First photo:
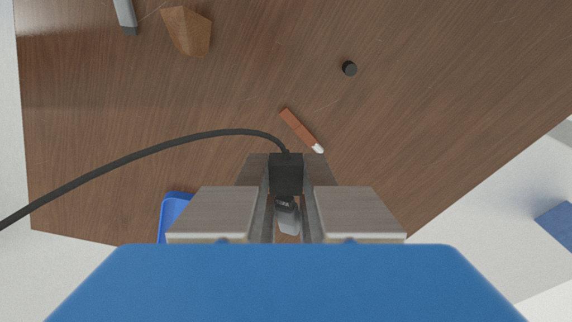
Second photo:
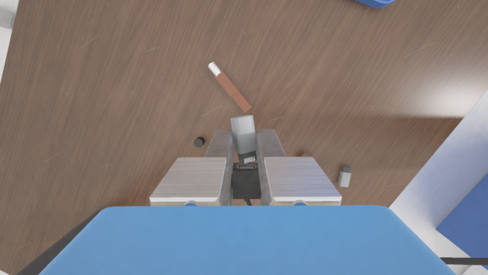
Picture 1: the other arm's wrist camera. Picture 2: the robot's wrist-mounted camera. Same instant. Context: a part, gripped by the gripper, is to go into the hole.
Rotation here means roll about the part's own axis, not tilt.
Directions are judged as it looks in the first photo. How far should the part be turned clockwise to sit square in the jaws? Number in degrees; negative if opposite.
-25
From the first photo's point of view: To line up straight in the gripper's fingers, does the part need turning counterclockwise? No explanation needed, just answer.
Yes
